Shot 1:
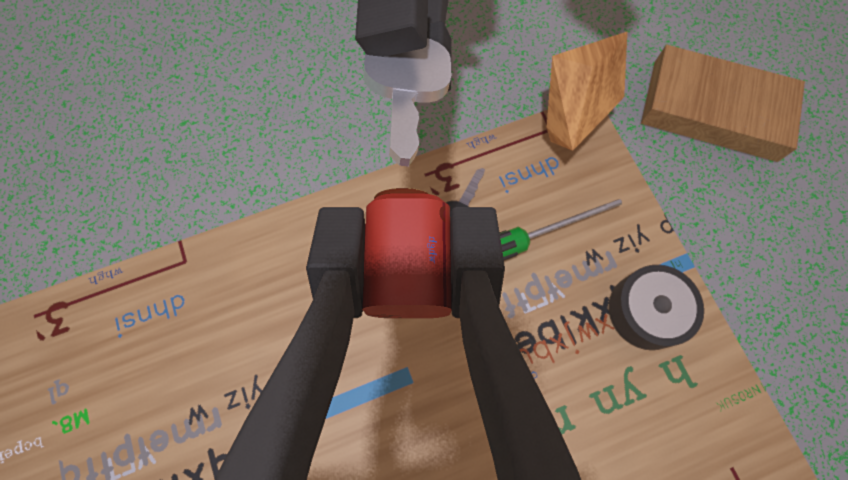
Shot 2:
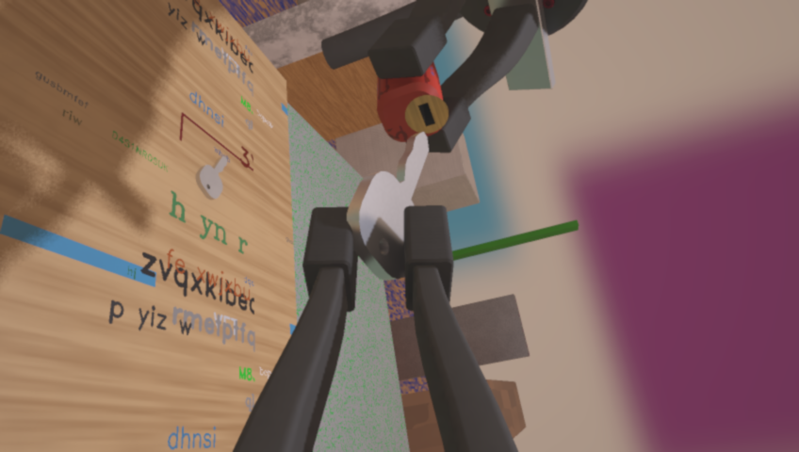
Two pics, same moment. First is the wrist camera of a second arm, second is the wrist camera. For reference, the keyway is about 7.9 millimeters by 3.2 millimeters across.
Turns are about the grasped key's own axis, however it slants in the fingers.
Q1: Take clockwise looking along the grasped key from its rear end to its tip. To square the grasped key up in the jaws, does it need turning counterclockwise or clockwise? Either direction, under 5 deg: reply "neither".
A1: Clockwise
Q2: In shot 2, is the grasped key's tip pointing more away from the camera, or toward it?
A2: Away
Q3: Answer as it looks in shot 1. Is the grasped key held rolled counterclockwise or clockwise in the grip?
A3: Clockwise
